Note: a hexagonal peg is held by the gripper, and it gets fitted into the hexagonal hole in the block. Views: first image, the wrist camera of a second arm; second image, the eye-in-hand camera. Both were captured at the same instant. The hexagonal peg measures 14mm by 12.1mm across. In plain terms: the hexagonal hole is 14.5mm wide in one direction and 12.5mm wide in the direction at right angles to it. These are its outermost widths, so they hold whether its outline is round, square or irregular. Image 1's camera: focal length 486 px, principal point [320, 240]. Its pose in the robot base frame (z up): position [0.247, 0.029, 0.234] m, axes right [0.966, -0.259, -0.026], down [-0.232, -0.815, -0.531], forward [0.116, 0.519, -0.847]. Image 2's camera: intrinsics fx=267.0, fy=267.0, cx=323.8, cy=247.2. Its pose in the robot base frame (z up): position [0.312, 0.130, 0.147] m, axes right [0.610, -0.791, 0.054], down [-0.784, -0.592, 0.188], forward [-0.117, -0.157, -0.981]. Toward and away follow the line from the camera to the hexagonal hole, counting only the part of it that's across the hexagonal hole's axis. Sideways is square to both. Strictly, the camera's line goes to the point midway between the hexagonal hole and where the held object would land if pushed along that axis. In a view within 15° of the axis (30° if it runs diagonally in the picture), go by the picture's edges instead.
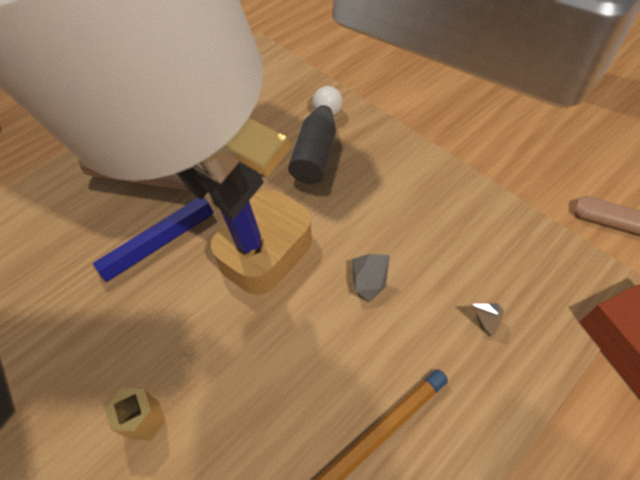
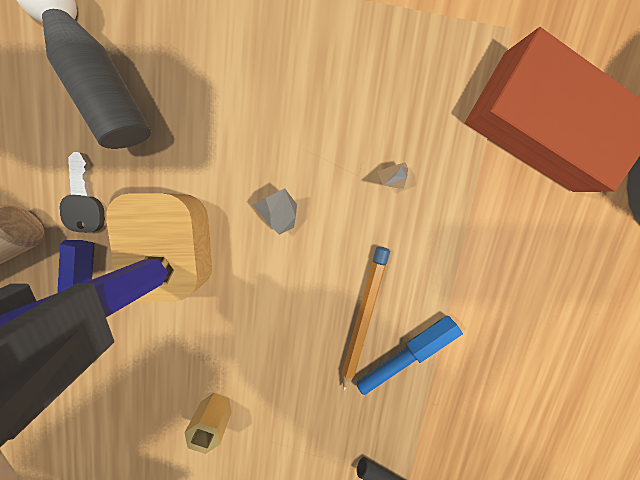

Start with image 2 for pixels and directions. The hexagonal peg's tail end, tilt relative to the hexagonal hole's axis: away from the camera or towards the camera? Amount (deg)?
Away, 3 degrees
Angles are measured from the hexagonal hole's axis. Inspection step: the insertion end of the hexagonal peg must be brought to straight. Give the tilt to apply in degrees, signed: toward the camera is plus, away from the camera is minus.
-3°
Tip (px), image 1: [248, 241]
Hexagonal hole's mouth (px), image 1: [249, 244]
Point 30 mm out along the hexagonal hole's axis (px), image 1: [240, 210]
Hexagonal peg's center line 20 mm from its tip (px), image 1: [240, 219]
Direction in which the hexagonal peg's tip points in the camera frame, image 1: [0.08, 0.54, 0.84]
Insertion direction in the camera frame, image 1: [0.03, 0.53, 0.85]
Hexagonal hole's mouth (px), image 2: [156, 270]
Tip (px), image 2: [153, 272]
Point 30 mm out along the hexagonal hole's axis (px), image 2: [110, 292]
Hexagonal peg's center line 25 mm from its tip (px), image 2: [111, 292]
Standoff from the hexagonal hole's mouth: 3 mm
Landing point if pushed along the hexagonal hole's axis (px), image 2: [156, 270]
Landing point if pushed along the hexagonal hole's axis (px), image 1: [249, 244]
